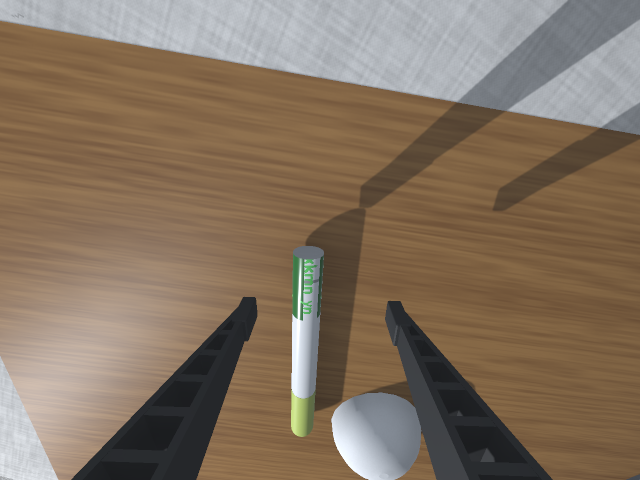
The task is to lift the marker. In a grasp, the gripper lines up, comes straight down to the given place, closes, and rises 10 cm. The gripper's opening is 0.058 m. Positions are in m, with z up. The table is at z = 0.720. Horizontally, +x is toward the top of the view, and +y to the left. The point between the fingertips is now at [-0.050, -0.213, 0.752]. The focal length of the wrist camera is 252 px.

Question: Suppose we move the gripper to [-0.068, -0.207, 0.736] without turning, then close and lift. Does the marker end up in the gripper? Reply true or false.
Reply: false

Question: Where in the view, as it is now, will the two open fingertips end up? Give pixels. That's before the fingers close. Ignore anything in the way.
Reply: [256, 315] and [364, 318]

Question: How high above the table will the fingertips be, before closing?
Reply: 0.016 m

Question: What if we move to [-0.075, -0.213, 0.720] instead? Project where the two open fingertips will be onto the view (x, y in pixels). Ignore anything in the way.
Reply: [274, 307] and [370, 309]

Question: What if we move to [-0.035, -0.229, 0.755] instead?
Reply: [289, 283] and [429, 287]

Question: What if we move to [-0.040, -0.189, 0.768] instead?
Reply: [180, 312] and [333, 316]
